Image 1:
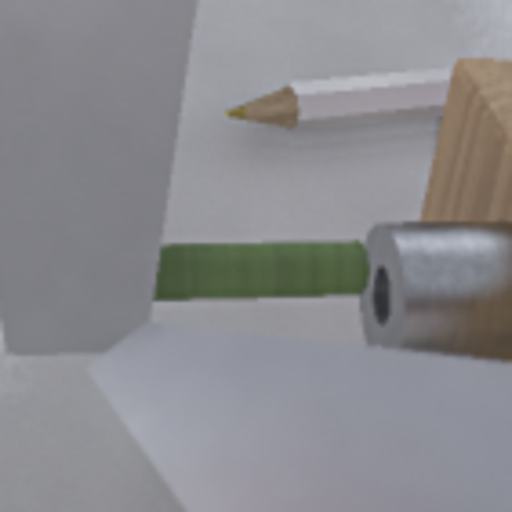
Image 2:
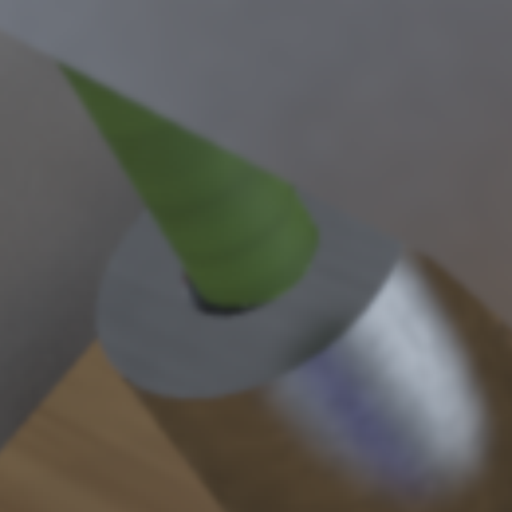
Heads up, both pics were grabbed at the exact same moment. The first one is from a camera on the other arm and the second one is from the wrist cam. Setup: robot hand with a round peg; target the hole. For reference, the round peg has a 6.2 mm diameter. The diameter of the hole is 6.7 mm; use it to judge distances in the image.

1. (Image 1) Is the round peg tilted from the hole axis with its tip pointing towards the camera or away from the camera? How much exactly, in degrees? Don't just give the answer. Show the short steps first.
Tip at (365, 267)
20 mm back along its center line: (186, 272)
If it were straight, that would be at (189, 273)
The difference has a component of 4.4 px away from the camera
At about 1.81 px/mm, that's 4.4 / 1.81 = 2.4 mm
Its tail end leans asin(2.4 / 20) = 7° that way, so its tip points towards the camera
Final answer: 7° towards

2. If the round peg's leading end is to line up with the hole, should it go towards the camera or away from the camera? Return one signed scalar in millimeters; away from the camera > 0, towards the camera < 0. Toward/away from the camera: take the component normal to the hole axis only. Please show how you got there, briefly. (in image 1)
Image 1: tip at (365, 267), hole at (381, 295)
Image 2: tip at (264, 271), hole at (246, 259)
Let g be the gap along the axis, d the offset away from image 1's camera, and s the offset downward in image 1
s ≈ -3.1 mm
In image 1 it looks 1.6 mm out along the axis: 0.95 g + 0.32 d = 1.6
In image 2 it looks 0.4 mm across the axis (right is positive): 0.49 d - 0.87 s = 0.4
Solving: g = 3.3 mm, d = -4.7 mm
Final answer: 4.7
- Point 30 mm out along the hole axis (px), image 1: (121, 304)
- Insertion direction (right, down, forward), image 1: [0.95, 0.00, 0.31]
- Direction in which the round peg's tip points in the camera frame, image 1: [0.98, -0.01, 0.19]
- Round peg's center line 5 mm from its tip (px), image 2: (213, 187)
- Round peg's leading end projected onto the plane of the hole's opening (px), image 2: (299, 320)
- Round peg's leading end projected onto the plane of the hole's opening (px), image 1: (393, 267)

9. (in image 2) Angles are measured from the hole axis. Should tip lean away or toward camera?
away

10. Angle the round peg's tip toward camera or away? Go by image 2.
away
